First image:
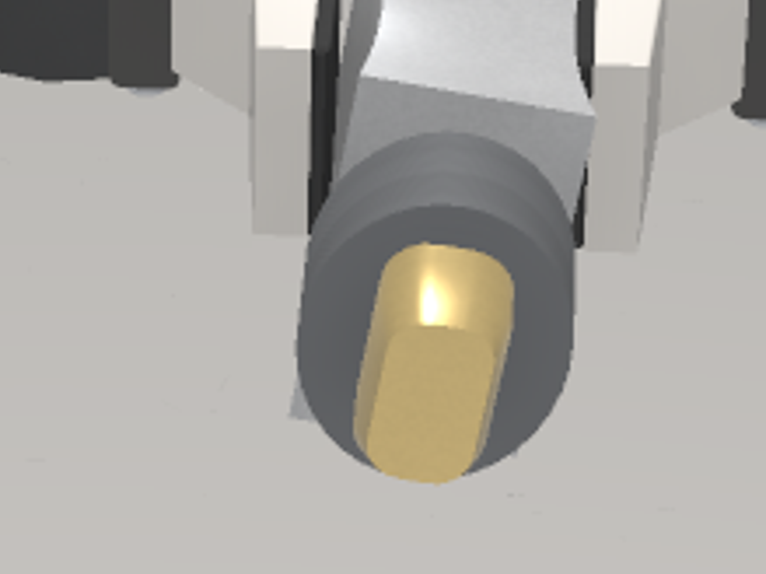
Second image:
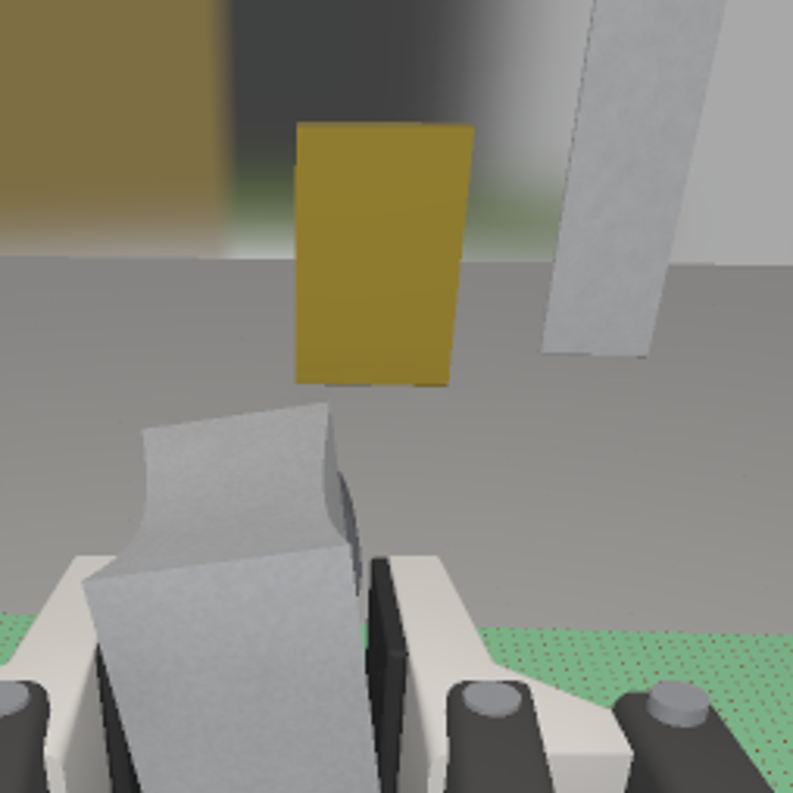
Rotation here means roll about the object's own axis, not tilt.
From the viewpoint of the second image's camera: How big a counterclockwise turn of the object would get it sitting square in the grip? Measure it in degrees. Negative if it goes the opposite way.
-8

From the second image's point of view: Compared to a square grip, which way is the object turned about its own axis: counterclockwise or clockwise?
counterclockwise

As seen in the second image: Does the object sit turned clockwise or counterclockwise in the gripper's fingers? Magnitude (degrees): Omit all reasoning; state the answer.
8° counterclockwise
